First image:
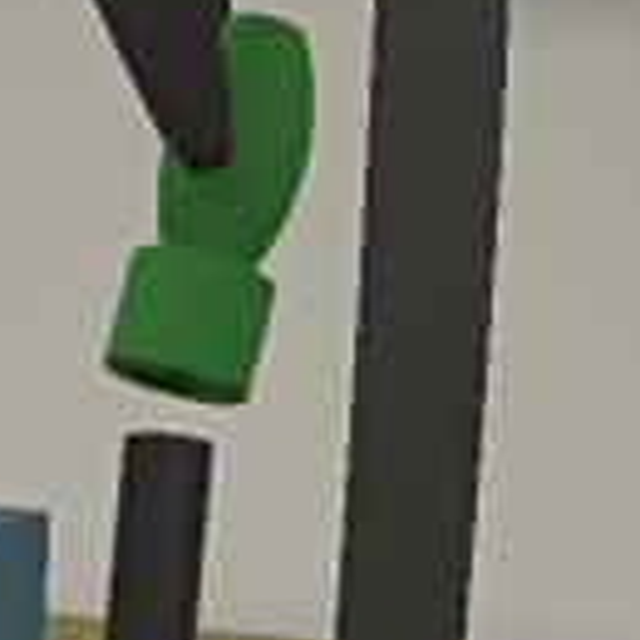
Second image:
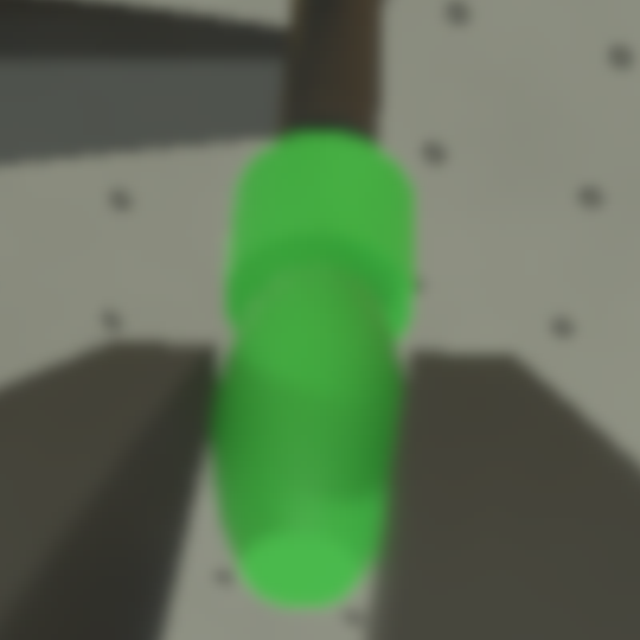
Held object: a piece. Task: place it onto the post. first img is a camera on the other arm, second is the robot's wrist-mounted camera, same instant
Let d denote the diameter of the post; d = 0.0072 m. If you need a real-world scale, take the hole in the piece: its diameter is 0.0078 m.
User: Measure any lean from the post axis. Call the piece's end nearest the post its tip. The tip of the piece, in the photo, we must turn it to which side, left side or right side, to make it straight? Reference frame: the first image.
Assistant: right
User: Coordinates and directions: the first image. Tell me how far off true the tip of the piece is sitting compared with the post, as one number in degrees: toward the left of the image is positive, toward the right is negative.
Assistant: 9°
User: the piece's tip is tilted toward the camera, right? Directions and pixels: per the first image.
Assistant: no
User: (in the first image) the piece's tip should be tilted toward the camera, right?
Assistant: yes
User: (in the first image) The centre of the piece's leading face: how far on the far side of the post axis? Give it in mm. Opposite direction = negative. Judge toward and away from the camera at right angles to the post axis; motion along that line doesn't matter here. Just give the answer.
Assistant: 0
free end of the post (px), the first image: (169, 441)
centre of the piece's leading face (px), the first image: (175, 384)
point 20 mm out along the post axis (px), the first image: (192, 201)
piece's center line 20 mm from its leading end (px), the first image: (235, 152)
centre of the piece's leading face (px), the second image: (325, 201)
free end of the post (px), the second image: (326, 163)
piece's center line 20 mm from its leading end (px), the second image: (310, 425)
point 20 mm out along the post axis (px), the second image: (314, 338)
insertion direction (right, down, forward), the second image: [0.04, -0.60, 0.80]
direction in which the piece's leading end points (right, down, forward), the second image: [0.05, -0.72, 0.70]
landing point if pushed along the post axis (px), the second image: (327, 164)
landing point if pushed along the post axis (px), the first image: (169, 441)
